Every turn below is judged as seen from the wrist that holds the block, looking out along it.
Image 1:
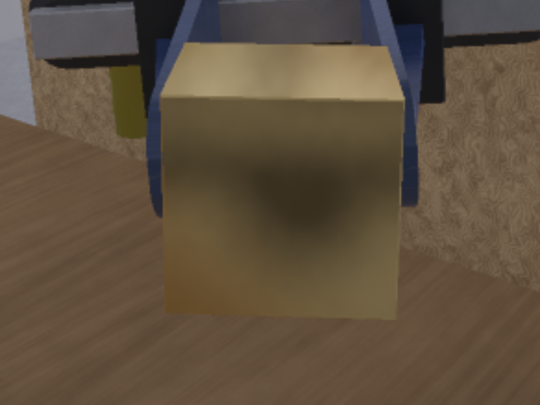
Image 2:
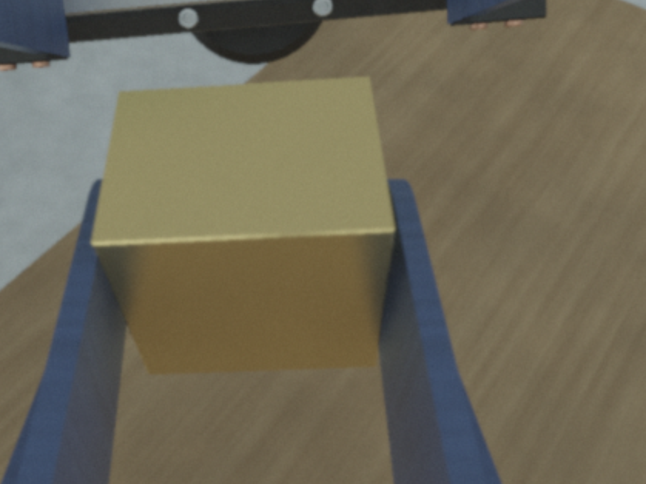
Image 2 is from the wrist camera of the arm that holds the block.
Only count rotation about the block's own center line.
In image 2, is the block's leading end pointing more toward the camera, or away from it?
away

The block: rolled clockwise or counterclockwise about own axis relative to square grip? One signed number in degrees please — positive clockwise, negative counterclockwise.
-4

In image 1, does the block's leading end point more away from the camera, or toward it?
toward

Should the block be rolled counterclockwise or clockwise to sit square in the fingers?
clockwise
